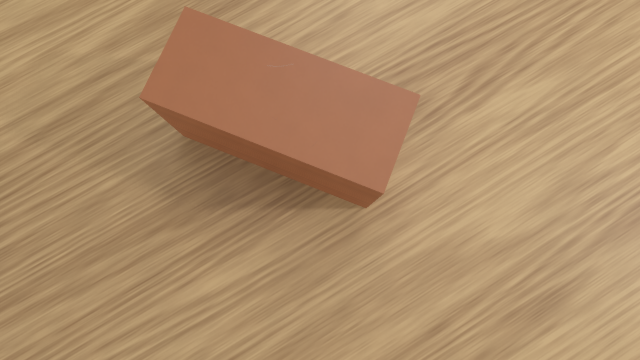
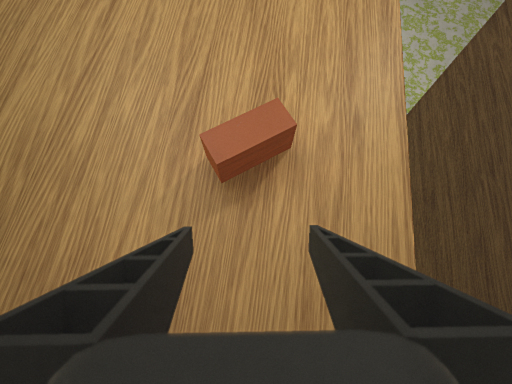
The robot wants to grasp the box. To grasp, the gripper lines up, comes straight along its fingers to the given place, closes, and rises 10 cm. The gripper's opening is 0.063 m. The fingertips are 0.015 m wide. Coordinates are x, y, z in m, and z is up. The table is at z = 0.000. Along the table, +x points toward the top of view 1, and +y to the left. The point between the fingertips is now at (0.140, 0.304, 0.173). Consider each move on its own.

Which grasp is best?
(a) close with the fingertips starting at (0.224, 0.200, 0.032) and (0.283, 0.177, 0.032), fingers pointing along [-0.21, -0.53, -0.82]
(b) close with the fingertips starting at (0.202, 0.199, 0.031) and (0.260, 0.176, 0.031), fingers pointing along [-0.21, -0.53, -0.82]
(b)

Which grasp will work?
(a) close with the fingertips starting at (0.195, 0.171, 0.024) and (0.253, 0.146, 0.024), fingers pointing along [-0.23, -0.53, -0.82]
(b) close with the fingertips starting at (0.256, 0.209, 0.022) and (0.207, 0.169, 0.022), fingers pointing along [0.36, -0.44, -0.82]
(a)

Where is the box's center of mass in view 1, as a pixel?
(285, 118)

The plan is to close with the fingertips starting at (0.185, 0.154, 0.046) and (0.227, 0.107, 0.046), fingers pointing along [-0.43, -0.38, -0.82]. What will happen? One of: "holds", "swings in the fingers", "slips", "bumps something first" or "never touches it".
slips

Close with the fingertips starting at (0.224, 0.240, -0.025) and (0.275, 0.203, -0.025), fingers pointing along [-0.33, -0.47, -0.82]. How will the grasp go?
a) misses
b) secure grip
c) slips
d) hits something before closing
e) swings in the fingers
d

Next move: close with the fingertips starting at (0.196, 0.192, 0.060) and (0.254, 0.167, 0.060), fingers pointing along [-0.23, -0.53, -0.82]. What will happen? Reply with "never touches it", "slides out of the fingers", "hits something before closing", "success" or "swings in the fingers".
never touches it

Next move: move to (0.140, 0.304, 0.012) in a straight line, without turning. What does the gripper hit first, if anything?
Nothing

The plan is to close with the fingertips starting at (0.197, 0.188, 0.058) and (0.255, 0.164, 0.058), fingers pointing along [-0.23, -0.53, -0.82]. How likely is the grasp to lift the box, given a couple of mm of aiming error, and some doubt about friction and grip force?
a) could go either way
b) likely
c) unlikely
a

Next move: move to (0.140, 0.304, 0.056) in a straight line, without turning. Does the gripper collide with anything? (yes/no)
no
